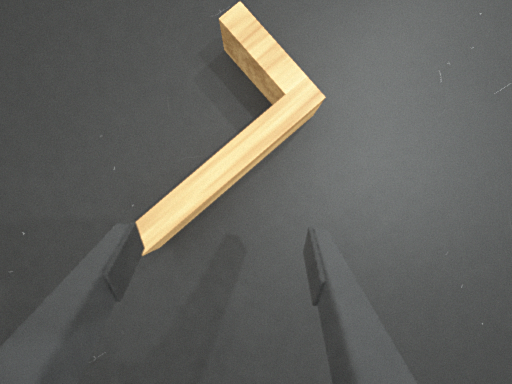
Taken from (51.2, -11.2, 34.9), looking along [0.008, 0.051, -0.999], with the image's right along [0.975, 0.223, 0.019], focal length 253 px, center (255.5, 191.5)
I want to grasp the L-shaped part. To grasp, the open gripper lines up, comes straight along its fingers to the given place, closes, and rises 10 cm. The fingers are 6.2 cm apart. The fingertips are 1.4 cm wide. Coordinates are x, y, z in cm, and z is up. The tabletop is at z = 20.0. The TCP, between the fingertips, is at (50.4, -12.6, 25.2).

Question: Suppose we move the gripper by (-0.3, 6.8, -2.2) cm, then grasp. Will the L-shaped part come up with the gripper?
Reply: No

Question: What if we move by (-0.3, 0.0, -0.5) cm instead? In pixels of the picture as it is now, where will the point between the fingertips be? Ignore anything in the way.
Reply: (216, 234)

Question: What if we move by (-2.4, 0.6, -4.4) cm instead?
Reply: (191, 207)

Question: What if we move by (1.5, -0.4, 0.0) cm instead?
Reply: (260, 256)

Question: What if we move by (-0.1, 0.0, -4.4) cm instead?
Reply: (229, 226)

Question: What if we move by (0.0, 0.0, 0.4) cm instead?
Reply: (222, 238)
